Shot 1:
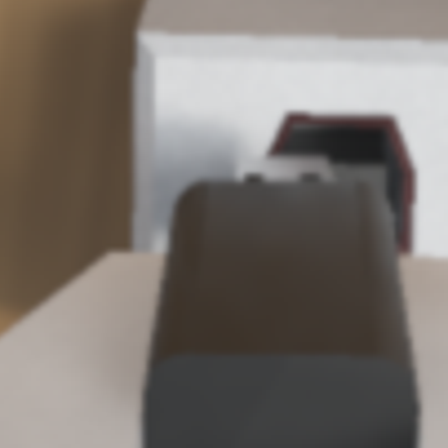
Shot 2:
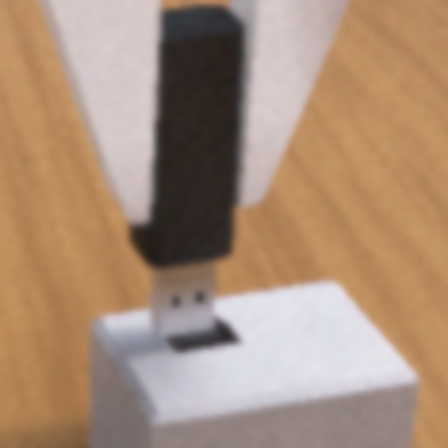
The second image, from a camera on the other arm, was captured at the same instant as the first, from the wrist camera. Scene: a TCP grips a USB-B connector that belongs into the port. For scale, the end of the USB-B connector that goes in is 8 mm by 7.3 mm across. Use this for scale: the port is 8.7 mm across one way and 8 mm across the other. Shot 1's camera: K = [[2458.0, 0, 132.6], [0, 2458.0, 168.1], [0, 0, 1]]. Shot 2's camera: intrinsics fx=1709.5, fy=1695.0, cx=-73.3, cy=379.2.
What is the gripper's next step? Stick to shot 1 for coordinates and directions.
Shift the USB-B connector 0.004 m right and 0.001 m up in the image. Then slide it straight in.

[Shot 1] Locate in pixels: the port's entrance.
[337, 184]

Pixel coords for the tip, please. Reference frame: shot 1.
[281, 210]

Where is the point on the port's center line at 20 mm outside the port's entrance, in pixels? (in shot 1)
[344, 269]

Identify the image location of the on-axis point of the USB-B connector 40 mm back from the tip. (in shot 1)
[280, 422]

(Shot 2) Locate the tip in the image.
[177, 321]

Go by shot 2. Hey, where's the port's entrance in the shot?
[198, 332]

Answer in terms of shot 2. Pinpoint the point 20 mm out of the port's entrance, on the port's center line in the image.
[203, 209]

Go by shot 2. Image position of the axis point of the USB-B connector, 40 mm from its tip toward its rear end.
[186, 61]

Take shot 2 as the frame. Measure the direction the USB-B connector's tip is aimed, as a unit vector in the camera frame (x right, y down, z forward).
[0.05, 0.84, 0.54]

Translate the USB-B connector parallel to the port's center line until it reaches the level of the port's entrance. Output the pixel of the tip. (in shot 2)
[177, 339]

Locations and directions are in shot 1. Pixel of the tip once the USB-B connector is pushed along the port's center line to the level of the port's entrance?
[281, 198]

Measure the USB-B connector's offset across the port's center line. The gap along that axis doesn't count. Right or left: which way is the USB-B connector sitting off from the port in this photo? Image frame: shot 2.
left

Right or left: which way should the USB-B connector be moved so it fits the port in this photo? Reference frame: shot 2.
right

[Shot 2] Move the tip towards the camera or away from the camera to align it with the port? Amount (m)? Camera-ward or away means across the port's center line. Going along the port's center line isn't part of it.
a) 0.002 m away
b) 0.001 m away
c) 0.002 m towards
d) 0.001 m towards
a

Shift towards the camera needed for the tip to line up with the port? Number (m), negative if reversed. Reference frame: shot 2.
-0.002
